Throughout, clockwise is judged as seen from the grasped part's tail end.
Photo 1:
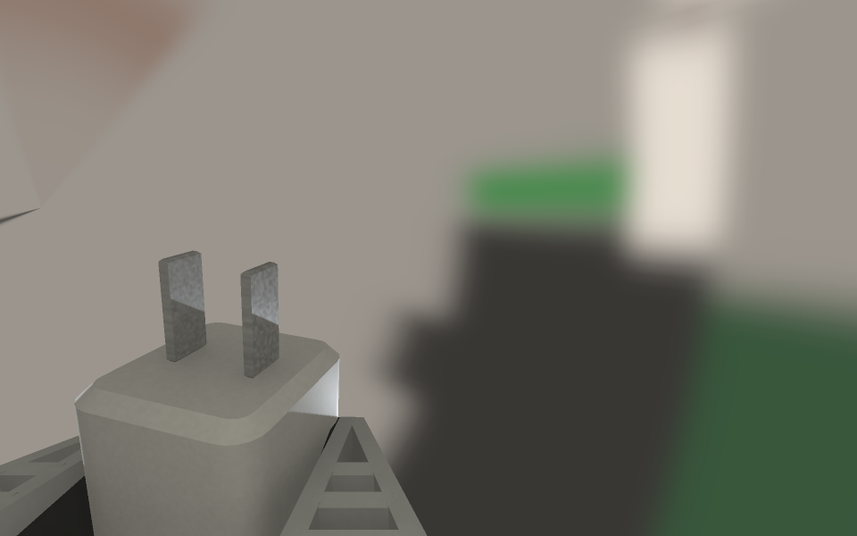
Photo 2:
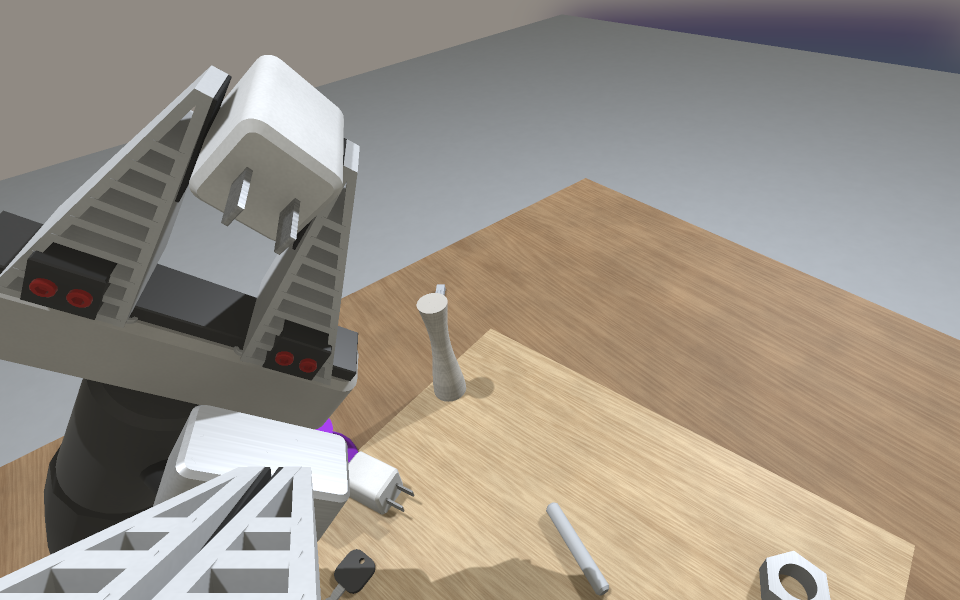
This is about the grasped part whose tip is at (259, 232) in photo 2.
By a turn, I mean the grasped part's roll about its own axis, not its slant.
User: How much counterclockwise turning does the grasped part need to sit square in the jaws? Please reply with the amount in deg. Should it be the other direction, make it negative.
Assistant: -14

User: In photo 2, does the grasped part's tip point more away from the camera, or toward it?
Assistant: toward
